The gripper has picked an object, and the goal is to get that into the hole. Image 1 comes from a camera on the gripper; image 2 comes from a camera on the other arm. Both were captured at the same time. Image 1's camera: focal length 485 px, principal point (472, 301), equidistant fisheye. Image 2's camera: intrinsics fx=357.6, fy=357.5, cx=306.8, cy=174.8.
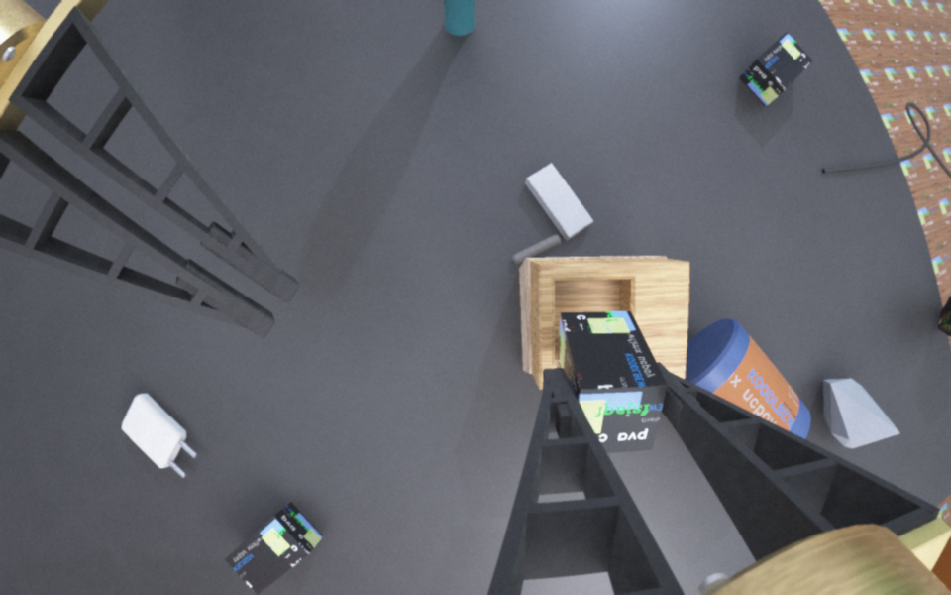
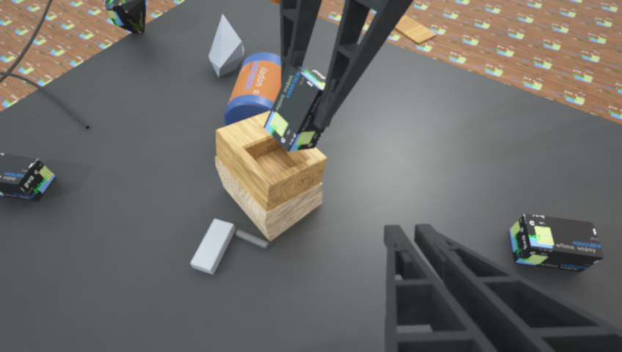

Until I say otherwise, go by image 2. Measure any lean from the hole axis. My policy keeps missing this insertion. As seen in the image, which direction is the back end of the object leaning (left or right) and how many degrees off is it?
Right, 16 degrees

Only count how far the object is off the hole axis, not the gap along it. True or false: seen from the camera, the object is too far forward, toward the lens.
False

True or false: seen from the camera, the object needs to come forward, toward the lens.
True

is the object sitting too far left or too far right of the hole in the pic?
too far right

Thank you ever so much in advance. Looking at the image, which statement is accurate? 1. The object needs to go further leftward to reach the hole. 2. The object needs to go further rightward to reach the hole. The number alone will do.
1

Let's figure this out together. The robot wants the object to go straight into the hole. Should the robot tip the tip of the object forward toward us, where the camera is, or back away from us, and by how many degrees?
Back away from us, 11 degrees.

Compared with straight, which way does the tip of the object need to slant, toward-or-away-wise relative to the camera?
Away from the camera

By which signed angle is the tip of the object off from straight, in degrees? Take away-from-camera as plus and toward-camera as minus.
-11°
